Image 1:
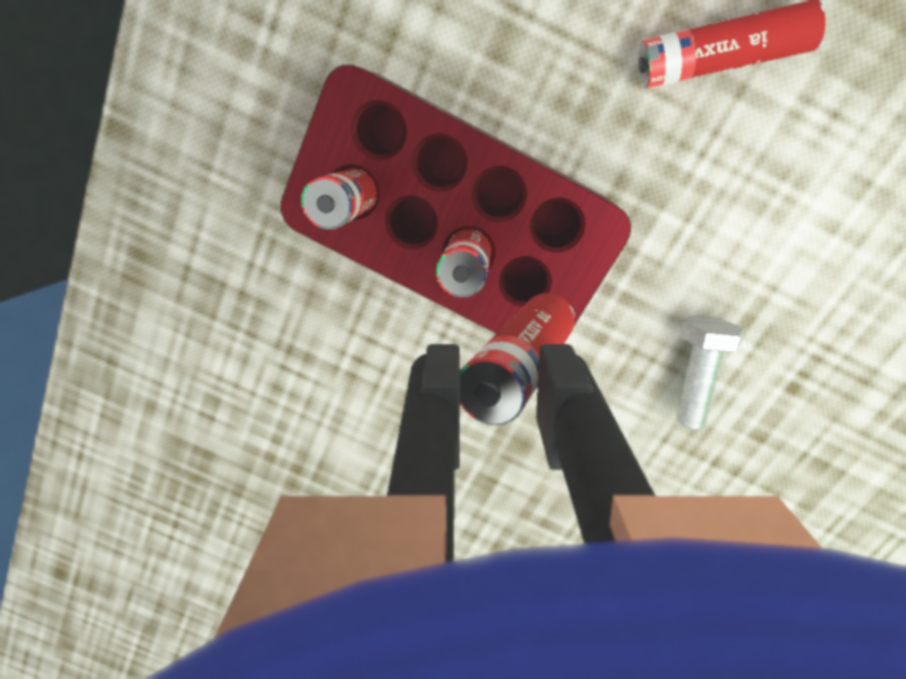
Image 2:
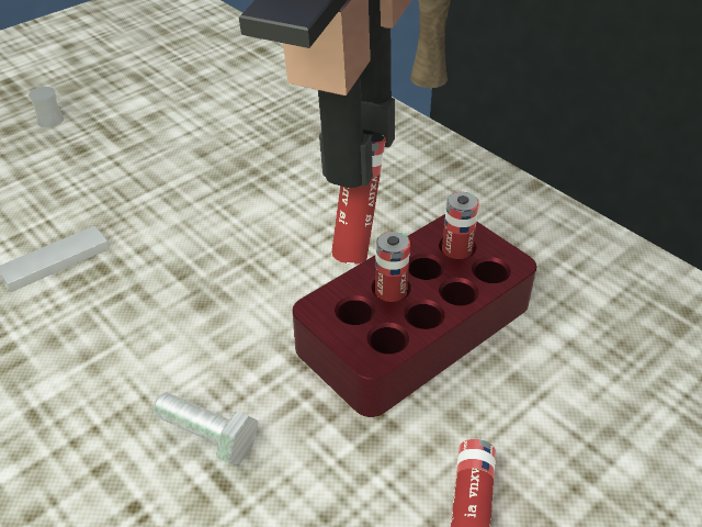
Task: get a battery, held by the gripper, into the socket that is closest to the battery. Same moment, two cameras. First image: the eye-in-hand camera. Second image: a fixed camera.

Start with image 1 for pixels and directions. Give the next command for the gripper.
Tilt the battery's rear end 16° right and 4° away from the camera, pivoting on its tip. Move the battery 5.6 mm left and 1.1 mm towards the camera. Then guide it straight in.
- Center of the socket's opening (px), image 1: (525, 282)
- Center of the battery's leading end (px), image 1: (548, 318)
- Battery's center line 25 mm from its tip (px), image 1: (523, 349)
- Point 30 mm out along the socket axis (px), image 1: (527, 310)
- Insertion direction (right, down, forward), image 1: [0.09, -0.35, 0.93]
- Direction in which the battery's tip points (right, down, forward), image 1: [0.37, -0.30, 0.88]
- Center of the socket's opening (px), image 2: (355, 310)
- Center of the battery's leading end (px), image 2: (349, 255)
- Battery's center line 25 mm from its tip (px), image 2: (357, 198)
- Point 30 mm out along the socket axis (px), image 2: (355, 258)
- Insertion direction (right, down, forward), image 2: [0.00, 0.73, 0.68]
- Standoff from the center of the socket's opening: 36.3 mm
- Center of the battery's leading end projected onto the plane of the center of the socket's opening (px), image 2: (349, 318)
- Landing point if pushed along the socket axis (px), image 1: (542, 282)
